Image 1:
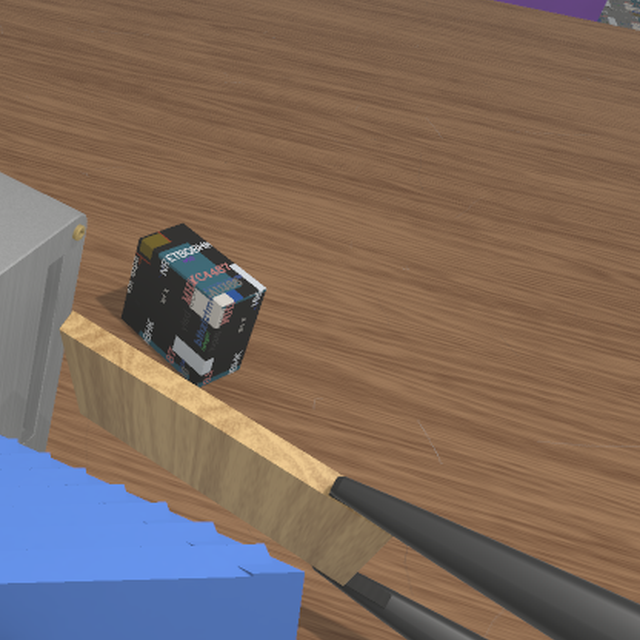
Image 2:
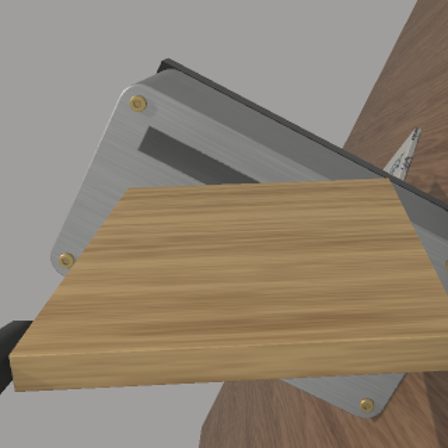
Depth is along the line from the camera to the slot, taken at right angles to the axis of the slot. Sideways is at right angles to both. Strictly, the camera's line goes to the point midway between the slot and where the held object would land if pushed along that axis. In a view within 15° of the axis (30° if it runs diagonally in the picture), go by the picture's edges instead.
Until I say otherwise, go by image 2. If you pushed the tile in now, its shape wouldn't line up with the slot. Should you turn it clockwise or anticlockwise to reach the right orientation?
Turn it clockwise.

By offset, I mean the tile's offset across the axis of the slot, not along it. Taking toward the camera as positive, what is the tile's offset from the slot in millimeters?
3.9 mm

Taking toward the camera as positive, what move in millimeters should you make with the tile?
-3.9 mm

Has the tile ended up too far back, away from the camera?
No

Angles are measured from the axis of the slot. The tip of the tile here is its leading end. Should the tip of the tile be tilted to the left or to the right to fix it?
The tip should be tilted to the right.

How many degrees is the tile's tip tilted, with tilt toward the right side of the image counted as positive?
-5°
